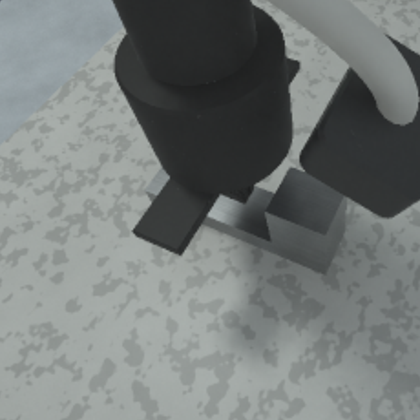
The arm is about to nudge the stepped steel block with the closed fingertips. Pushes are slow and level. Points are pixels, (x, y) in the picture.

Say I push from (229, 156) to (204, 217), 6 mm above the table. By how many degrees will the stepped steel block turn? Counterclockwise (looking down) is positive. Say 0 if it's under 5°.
32
